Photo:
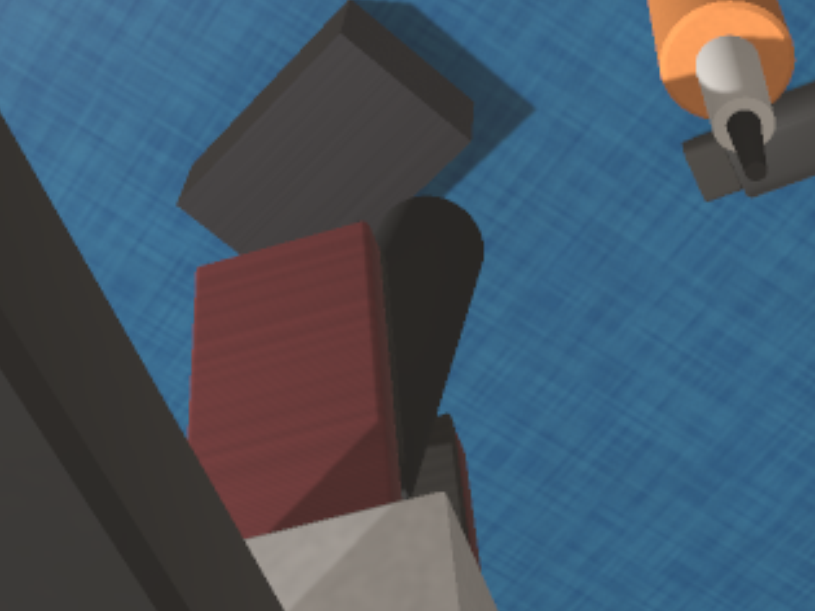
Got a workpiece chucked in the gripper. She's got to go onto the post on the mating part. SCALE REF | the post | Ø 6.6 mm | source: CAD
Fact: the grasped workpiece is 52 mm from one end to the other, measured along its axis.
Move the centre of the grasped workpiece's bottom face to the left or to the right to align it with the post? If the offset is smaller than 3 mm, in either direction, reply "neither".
Right
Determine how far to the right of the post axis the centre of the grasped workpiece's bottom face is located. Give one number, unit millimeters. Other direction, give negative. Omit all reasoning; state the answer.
-30.5
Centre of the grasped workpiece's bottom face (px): [429, 248]
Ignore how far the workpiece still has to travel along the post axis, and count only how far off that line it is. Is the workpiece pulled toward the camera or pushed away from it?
pushed
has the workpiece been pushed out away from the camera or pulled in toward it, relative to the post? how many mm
pushed out away from the camera, 4.5 mm
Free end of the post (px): [756, 171]
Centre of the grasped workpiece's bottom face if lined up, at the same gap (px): [760, 188]
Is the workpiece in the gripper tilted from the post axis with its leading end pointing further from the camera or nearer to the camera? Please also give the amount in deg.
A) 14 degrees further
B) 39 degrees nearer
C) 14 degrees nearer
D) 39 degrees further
A
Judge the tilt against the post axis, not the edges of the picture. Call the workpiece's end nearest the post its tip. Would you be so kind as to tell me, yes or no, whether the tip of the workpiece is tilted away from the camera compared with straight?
Yes
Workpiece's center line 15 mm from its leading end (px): [407, 300]
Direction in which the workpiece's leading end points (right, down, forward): [0.19, -0.21, 0.96]
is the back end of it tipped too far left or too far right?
left
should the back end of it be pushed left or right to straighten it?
right
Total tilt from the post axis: 14 degrees
